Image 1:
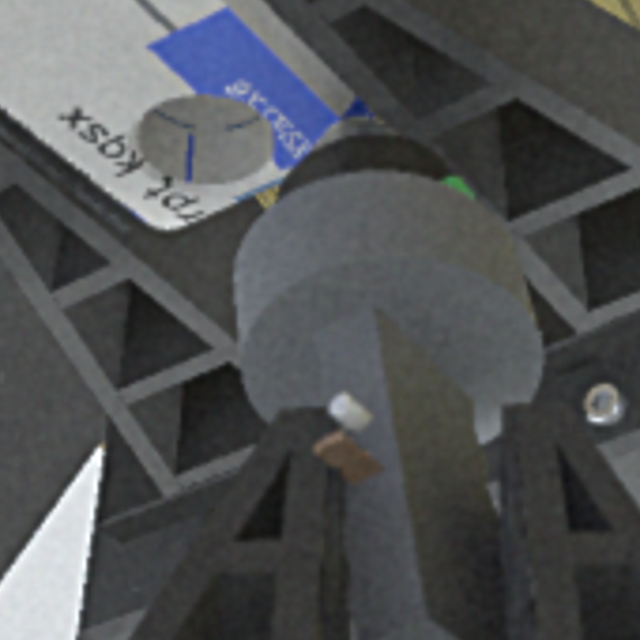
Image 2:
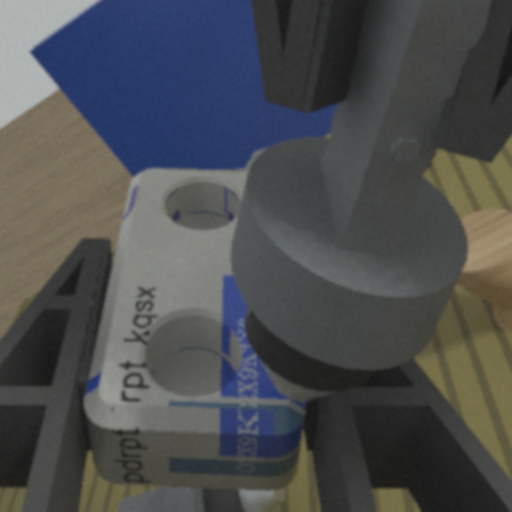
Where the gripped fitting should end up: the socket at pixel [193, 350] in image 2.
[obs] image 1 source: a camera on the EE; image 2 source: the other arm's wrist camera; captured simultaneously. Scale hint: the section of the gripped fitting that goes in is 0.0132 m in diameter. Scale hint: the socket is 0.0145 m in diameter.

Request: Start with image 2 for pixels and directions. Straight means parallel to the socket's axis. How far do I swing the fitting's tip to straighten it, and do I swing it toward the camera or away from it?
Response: 4°, away from the camera

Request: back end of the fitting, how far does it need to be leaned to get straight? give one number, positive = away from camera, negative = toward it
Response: -4°

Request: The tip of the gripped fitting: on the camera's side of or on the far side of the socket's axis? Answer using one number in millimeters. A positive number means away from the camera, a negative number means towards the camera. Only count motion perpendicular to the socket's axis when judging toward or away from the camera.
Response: -5.2

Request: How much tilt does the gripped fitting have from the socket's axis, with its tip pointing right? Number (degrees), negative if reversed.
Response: -9

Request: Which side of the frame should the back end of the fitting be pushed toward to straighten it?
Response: Left

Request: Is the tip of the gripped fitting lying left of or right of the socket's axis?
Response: right
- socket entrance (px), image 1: (206, 146)
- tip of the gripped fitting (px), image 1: (355, 141)
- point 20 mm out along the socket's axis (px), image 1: (197, 305)
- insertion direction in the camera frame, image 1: [-0.06, -0.75, 0.66]
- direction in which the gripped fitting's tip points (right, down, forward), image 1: [-0.17, -0.64, 0.75]
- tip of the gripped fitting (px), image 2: (295, 379)
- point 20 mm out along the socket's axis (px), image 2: (192, 250)
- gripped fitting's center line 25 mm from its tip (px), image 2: (342, 239)
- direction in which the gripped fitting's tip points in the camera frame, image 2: [-0.15, 0.86, 0.48]
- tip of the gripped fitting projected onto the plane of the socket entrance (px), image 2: (294, 389)
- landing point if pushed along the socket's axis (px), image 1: (354, 126)
